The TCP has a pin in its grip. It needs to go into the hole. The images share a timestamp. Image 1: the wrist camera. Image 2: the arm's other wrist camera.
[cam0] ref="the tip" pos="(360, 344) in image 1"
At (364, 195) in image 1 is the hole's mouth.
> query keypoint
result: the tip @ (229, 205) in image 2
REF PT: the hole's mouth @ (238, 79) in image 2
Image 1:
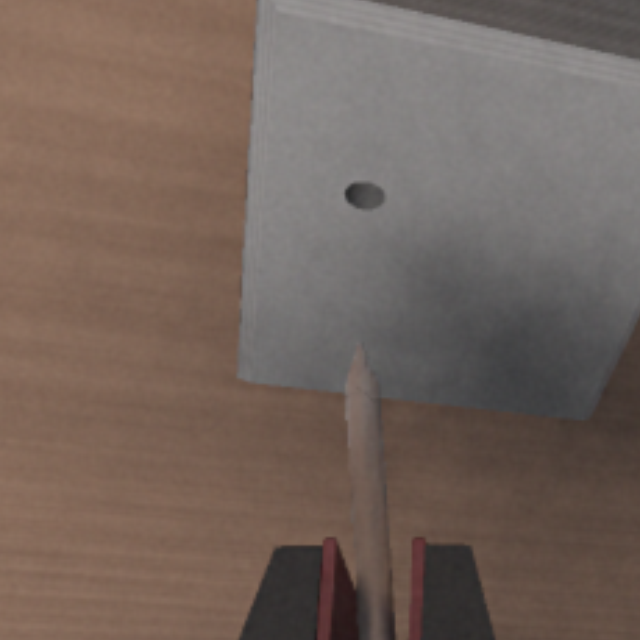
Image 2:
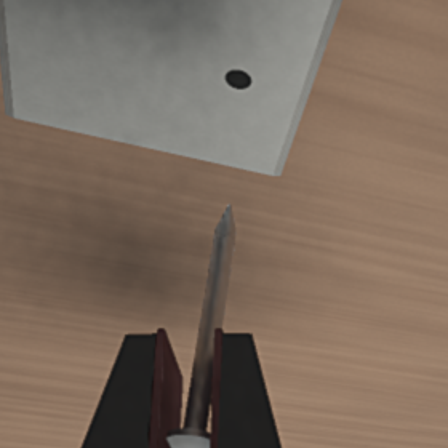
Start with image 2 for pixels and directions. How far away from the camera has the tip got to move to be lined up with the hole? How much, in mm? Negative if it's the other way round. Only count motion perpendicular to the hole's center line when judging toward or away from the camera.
-3.4

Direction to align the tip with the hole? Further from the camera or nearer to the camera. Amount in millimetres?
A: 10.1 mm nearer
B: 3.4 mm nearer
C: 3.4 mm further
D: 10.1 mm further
B

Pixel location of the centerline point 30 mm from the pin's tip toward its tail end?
(201, 384)

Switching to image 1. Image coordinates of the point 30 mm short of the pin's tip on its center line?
(376, 626)

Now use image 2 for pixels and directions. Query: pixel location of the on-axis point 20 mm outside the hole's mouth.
(228, 183)

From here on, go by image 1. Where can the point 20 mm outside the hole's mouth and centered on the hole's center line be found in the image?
(364, 354)

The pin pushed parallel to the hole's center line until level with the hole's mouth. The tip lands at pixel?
(360, 172)

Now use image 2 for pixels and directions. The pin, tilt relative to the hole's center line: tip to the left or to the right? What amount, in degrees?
Right, 3 deg

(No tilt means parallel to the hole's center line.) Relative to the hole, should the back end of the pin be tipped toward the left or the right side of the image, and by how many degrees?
Toward the right side, 3 degrees

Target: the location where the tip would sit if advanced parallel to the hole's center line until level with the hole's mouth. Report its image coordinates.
(240, 95)
